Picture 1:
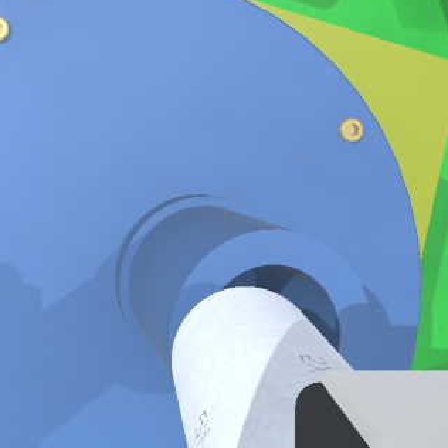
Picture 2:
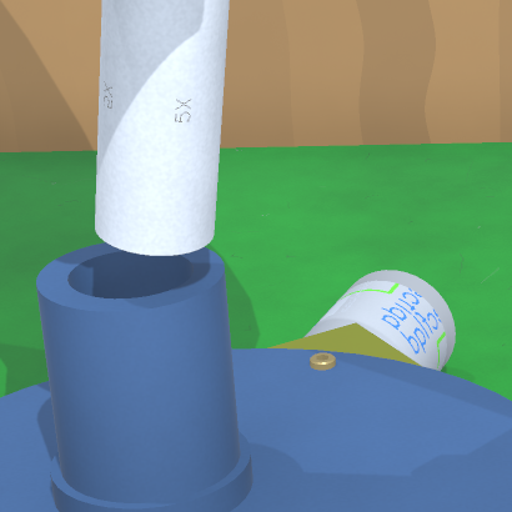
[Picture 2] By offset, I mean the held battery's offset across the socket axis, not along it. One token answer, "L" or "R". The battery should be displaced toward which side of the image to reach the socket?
L
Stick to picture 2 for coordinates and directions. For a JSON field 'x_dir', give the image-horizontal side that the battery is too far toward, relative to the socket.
right
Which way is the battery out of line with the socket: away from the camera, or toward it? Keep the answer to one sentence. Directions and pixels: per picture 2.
It is out of line toward the camera.
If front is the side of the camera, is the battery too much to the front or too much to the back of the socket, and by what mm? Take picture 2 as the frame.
Too much to the front, 6.8 mm.
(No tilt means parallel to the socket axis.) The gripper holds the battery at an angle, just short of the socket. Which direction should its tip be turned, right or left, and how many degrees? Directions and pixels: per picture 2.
Right, 8 degrees
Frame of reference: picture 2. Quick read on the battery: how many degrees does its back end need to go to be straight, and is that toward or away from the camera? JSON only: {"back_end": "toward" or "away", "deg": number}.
{"back_end": "away", "deg": 5}
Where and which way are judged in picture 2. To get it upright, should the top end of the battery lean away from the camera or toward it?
away
